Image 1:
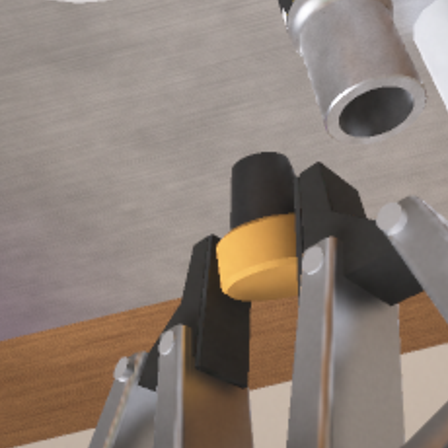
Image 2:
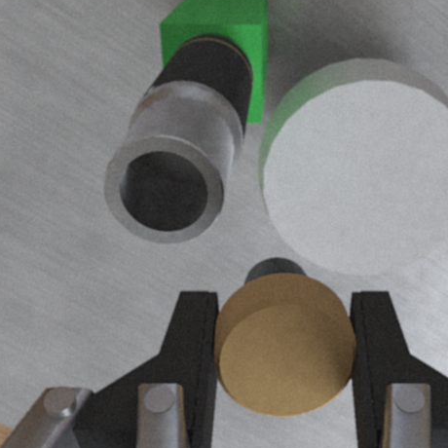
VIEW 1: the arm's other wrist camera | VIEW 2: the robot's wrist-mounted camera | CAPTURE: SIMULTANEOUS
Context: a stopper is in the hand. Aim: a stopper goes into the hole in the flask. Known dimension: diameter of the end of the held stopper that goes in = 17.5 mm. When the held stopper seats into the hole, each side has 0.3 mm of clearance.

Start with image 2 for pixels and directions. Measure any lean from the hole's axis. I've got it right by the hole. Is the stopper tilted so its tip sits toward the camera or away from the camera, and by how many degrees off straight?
Tip away from the camera, 5°

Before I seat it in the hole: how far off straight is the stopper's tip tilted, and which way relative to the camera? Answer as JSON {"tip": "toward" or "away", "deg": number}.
{"tip": "away", "deg": 5}

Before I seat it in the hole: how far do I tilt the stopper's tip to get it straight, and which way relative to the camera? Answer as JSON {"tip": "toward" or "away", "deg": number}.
{"tip": "toward", "deg": 5}

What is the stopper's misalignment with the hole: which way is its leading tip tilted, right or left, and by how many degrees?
Left, 4 degrees

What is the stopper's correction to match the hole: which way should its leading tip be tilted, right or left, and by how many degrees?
Right, 4 degrees

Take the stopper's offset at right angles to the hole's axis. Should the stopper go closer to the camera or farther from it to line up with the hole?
Closer

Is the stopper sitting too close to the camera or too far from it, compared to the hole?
Too far

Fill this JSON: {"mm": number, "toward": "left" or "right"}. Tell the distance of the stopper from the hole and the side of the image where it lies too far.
{"mm": 26, "toward": "right"}

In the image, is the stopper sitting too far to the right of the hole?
Yes

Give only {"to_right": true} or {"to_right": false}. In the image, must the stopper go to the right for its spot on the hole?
{"to_right": false}
